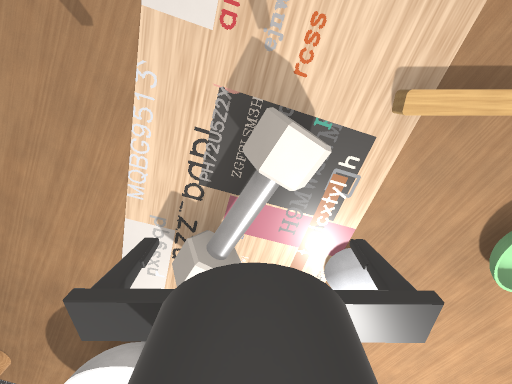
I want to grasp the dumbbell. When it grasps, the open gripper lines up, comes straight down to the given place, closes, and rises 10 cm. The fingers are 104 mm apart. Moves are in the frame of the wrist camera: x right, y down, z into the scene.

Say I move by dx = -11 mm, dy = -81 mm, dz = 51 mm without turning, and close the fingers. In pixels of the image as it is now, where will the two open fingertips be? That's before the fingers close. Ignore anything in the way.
[173, 120] and [308, 122]

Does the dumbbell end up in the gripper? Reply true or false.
false

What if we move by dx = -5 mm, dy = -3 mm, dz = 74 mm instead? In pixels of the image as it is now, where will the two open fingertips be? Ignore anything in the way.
[189, 219] and [308, 220]

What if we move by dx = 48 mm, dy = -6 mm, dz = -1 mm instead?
[246, 229] and [438, 231]

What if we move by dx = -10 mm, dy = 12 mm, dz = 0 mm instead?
[141, 262] and [331, 264]

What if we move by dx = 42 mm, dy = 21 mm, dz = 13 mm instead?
[238, 270] and [410, 271]
